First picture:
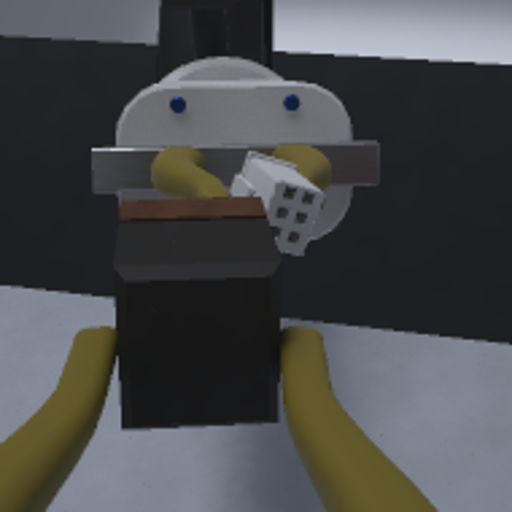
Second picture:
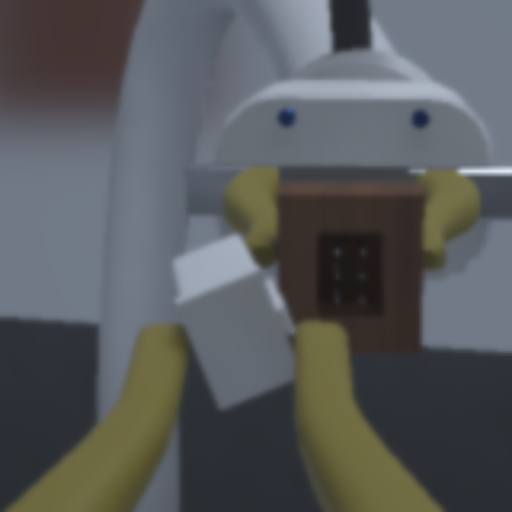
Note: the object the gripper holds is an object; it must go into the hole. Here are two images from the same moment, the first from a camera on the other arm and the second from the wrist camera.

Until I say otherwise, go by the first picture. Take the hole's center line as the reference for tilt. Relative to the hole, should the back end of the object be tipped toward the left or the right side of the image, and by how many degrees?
Toward the right side, 11 degrees
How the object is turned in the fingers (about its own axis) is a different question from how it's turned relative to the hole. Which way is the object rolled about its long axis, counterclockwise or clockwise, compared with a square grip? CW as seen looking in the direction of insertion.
Counterclockwise
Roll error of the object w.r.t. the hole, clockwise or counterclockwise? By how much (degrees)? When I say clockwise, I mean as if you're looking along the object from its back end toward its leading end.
Counterclockwise, 20 degrees
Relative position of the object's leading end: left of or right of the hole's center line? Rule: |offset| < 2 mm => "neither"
Right
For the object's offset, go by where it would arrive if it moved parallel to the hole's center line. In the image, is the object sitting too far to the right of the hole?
Yes
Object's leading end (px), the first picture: (290, 218)
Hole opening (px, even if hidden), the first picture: (193, 269)
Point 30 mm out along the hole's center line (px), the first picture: (188, 212)
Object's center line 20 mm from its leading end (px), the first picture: (262, 192)
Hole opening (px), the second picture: (350, 274)
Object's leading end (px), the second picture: (221, 289)
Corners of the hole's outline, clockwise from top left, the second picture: (316, 231), (385, 231), (384, 317), (316, 317)
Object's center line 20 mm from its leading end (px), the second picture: (238, 336)
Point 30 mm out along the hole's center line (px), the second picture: (363, 329)
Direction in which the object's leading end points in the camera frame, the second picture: [-0.20, -0.21, 0.96]
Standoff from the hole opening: 18.0 mm
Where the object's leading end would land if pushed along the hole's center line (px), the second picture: (228, 260)
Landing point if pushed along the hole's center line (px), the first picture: (304, 253)
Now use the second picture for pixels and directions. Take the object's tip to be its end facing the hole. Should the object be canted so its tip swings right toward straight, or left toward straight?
Right
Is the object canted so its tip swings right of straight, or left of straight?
Left
